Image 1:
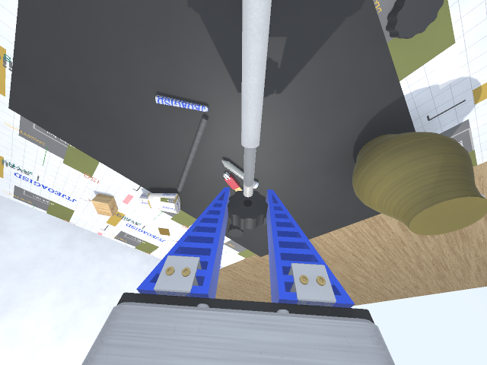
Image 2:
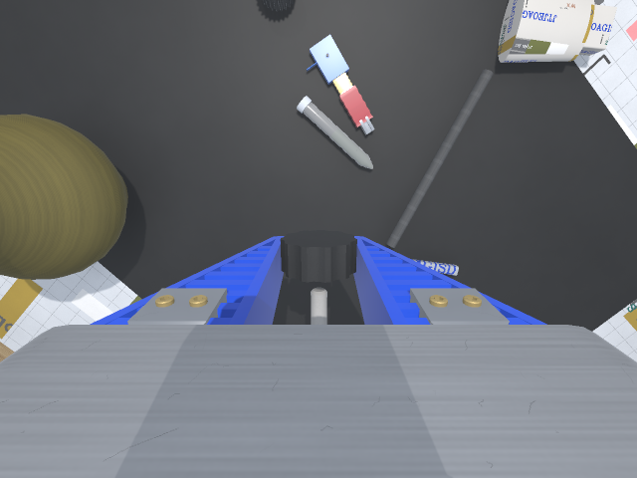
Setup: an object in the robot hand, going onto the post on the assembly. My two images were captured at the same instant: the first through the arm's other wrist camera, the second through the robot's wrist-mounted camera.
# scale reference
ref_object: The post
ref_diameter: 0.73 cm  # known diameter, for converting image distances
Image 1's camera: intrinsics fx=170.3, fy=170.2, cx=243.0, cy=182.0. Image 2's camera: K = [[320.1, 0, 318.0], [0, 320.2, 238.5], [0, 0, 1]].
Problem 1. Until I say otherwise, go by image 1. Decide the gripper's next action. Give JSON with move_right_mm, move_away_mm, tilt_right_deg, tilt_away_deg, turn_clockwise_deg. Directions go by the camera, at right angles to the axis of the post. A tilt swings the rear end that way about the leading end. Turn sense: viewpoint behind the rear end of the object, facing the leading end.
{"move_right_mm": -0.1, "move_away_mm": 0.0, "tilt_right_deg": 0, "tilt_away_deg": 0, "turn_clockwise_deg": 0}
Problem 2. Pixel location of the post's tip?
x=248, y=194
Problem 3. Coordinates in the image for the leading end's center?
x=247, y=203
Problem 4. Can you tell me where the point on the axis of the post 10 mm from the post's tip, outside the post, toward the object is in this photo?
x=247, y=203
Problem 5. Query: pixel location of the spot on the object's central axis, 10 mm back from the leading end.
x=247, y=211
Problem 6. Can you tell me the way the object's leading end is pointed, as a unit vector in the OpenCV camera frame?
[0.01, -0.75, -0.66]
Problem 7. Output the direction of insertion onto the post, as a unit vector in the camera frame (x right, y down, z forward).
[0.02, -0.75, -0.66]
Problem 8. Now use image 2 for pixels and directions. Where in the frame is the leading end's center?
x=318, y=269
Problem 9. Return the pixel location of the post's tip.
x=319, y=289
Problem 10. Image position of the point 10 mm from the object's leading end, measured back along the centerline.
x=318, y=247
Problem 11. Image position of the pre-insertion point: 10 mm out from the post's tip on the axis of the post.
x=319, y=268
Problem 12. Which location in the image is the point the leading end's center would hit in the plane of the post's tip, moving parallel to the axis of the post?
x=318, y=289
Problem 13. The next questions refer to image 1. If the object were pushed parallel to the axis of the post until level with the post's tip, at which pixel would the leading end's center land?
x=248, y=194
